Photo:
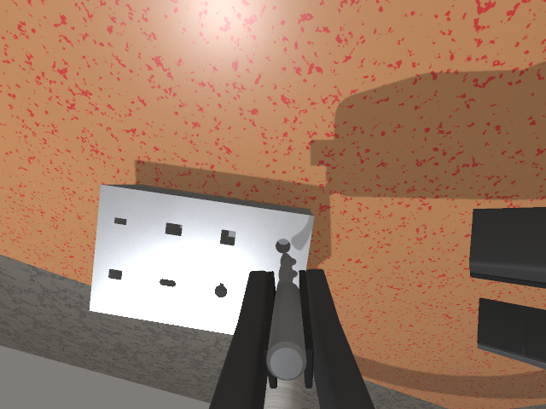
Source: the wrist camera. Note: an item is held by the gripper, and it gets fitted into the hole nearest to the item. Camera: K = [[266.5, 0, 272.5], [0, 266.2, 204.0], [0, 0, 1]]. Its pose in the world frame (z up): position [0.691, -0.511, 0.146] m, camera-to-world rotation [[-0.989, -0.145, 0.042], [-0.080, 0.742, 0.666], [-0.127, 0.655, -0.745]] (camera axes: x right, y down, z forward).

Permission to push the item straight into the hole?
Not yet. Shift the item 3 mm left and 5 mm up in the image. Then slide it straight in.
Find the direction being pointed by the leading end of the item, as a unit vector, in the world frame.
[-0.01, 0.63, -0.78]
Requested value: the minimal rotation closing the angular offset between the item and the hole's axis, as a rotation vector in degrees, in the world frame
[-2, -1, -1]
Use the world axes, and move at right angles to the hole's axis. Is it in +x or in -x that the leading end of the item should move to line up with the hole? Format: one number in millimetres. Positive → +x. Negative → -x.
+4
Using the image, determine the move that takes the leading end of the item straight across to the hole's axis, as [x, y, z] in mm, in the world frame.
[3.9, -3.8, -2.9]
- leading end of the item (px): (288, 259)
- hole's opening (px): (283, 246)
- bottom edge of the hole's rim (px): (283, 253)
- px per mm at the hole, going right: 1.7
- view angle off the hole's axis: 13°
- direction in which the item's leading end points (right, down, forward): [0.06, -0.04, 1.00]
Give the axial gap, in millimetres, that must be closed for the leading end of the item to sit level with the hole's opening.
Hard to tell from nearly end-on: roughly 0 to 13 mm. A look from the side would help.
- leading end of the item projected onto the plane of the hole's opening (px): (288, 254)
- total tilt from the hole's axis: 2°
